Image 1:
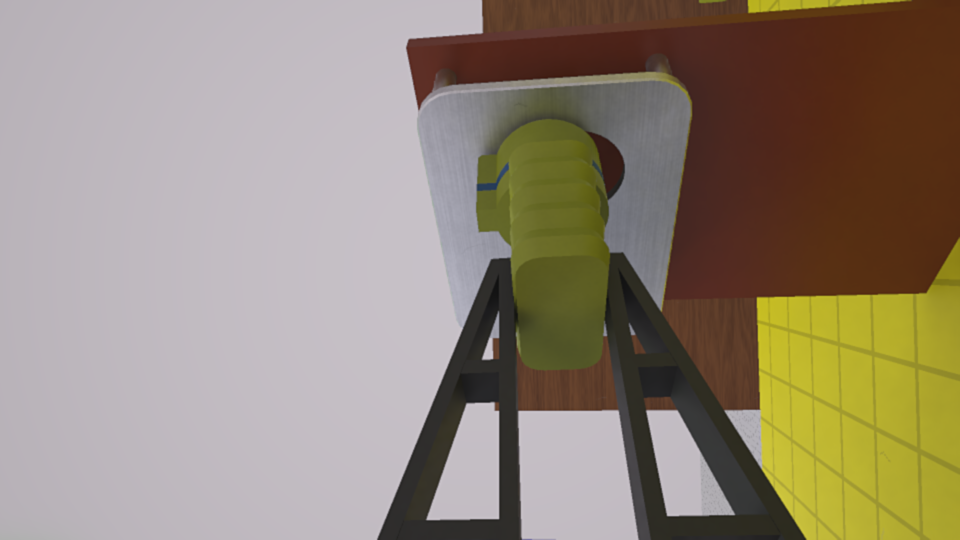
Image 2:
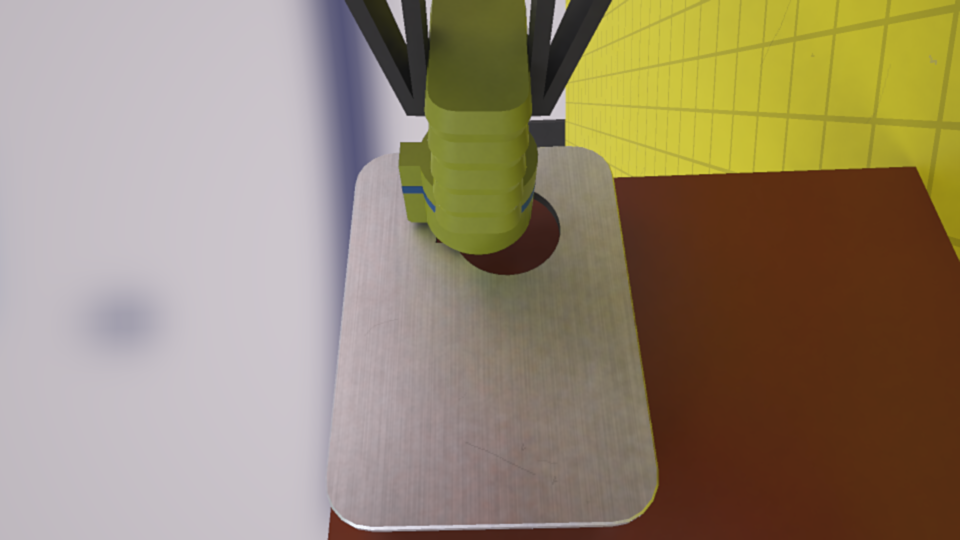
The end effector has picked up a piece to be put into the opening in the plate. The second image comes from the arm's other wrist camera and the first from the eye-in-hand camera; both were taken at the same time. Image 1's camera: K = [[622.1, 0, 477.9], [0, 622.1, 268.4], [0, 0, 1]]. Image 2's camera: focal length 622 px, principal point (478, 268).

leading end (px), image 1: (546, 161)
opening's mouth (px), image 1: (573, 173)
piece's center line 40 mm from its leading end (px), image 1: (558, 290)
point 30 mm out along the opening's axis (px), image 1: (580, 265)
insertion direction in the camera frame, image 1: [0.06, -0.71, 0.70]
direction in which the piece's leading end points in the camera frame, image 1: [0.02, -0.71, 0.71]
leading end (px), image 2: (478, 211)
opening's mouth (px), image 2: (506, 228)
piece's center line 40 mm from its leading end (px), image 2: (478, 73)
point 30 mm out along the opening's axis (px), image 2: (506, 135)
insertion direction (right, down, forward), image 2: [0.04, 0.50, 0.87]
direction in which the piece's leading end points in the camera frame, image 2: [0.00, 0.50, 0.87]
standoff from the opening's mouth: 0.6 mm
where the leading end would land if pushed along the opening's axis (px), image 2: (478, 213)
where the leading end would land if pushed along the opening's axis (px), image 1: (546, 160)
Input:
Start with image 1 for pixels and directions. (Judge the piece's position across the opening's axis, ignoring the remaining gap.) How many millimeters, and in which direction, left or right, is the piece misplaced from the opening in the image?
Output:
6.0 mm, left
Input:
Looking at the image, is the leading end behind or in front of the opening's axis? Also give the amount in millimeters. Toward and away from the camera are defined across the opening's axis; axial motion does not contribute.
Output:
in front, 4.4 mm
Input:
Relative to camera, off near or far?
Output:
Near
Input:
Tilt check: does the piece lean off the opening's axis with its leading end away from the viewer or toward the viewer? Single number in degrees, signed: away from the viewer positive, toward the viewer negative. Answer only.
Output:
0
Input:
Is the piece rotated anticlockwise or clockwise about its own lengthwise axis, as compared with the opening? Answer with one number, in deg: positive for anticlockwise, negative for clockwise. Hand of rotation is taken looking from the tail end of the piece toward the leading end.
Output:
-1
